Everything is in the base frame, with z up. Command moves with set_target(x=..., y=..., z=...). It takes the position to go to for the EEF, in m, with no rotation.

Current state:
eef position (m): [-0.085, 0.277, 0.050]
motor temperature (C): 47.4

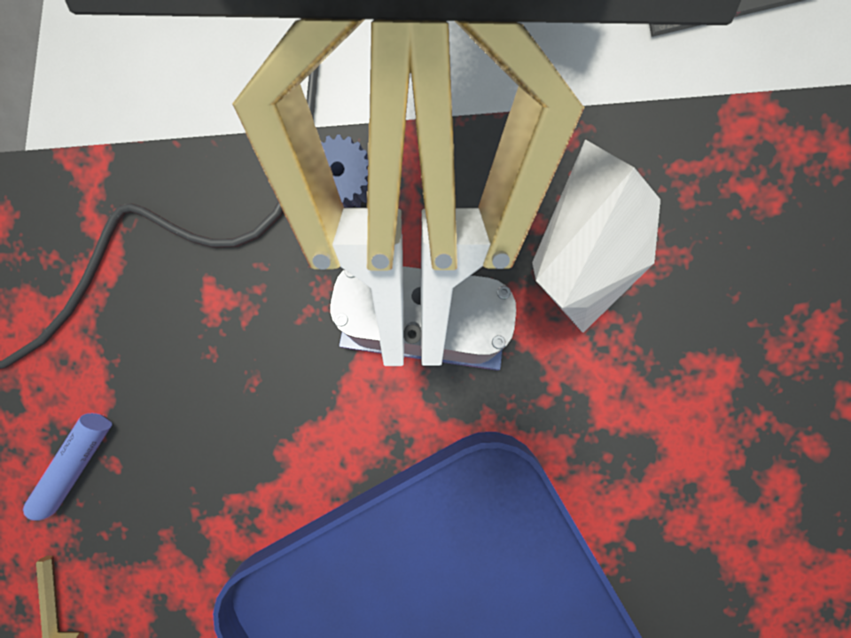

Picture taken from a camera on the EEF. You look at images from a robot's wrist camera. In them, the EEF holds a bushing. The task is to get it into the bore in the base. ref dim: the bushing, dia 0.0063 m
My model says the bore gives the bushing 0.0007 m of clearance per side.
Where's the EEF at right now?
[-0.085, 0.277, 0.050]
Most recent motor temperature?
47.4 C
